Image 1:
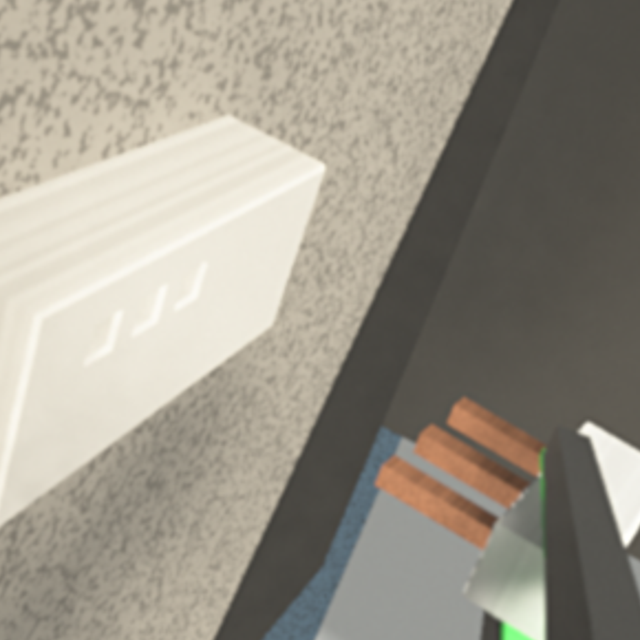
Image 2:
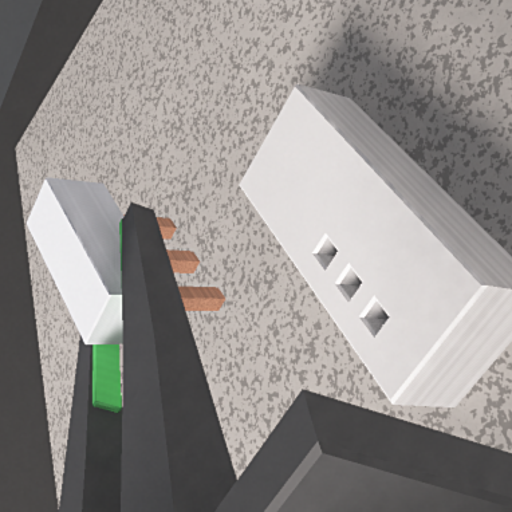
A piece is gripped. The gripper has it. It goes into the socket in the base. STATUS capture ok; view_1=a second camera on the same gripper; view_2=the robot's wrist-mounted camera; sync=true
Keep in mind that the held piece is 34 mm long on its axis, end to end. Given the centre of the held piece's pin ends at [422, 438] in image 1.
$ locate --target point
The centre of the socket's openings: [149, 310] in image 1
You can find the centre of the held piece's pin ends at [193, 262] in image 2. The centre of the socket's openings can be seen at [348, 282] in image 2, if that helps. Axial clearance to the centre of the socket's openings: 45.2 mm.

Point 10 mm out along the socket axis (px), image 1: [208, 341]
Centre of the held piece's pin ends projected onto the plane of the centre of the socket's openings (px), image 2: [342, 282]
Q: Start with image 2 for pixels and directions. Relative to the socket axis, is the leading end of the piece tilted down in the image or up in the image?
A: Up
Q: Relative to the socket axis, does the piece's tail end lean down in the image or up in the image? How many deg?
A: 3.8° down
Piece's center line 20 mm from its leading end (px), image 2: [119, 258]
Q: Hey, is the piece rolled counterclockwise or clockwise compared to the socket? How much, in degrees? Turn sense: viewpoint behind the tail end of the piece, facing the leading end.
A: 0.0°
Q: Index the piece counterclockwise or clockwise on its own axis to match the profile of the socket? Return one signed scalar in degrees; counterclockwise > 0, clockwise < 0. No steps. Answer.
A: 0.0
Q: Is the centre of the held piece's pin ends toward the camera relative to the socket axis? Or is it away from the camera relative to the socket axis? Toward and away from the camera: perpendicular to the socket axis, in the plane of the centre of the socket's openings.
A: Away
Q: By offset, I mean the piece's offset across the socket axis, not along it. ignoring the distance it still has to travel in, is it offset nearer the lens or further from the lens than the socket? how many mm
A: further from the lens, 2 mm
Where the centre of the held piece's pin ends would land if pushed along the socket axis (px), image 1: [157, 299]
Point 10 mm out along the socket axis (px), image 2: [318, 278]
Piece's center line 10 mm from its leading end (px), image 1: [479, 472]
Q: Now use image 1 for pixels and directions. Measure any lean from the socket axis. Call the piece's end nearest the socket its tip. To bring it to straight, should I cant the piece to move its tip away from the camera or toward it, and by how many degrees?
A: Tip toward the camera, 5.4°
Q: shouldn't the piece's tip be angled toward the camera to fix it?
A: yes
